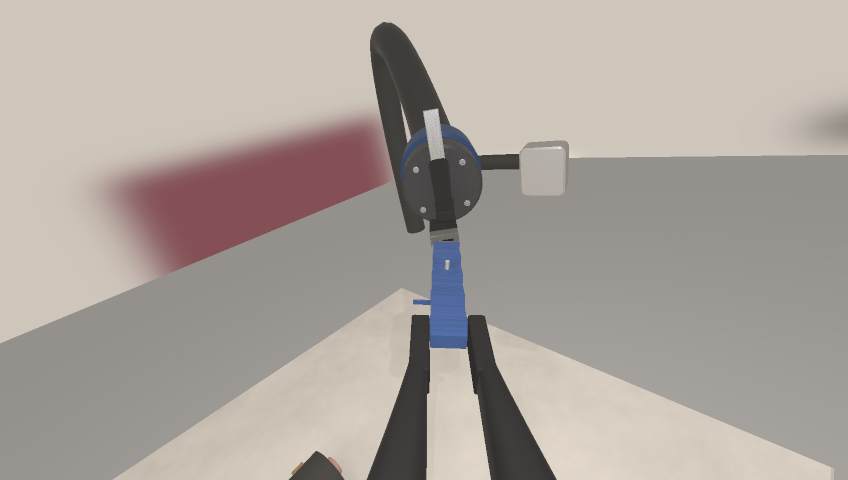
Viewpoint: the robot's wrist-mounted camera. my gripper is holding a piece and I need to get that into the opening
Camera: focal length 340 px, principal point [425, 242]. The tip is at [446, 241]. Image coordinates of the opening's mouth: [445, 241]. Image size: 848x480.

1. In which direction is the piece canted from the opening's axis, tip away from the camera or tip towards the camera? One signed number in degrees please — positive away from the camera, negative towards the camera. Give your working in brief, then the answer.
Tip at [446, 241]
50 mm back along its center line: [447, 302]
If it were straight, that would be at [452, 300]
The difference has a component of 1.2 px away from the camera
At about 2.08 px/mm, that's 1.2 / 2.08 = 0.6 mm
Its tail end leans asin(0.6 / 50) = 1° that way, so its tip points towards the camera
So: -1
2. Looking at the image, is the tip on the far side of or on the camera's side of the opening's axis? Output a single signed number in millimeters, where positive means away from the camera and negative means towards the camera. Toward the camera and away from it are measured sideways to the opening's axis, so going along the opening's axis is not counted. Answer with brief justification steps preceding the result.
Tip at [446, 241], opening at [445, 241]
Gap along the axis ≈ 9.6 mm
Pushed straight in, it lands at [445, 233]
Its miss has a component of 7.8 px towards the camera
Scale that way ≈ 1.63 px/mm
Offset = 7.8 / 1.63 = 4.8 mm
So: -4.8
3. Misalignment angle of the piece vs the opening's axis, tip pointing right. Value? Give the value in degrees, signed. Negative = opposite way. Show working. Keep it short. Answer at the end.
Tip at [446, 241]
50 mm back along its center line: [447, 302]
If it were straight, that would be at [452, 300]
The difference has a component of 4.9 px left
At about 2.58 px/mm, that's 4.9 / 2.58 = 1.9 mm
Its tail end leans asin(1.9 / 50) = 2° that way, so its tip points right
So: +2
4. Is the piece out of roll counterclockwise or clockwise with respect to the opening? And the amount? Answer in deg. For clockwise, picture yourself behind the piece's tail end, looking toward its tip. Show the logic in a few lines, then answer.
Across its tip, its midline runs from [438, 241] to [454, 242]
Matched to the opening, that would run from [438, 242] to [454, 240]
So it's rolled about 10° clockwise
So: Clockwise, 10°
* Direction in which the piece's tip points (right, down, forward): [0.04, -0.47, 0.88]
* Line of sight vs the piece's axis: 28°
